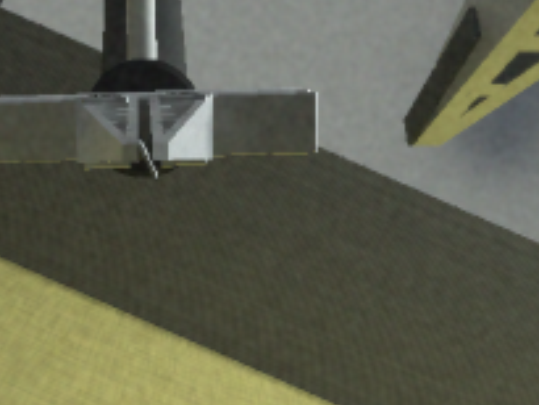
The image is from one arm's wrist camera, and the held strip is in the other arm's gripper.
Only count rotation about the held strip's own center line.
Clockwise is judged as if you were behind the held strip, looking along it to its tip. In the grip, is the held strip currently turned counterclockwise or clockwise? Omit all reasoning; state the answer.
Clockwise
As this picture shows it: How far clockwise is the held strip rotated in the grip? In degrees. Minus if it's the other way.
-23.5
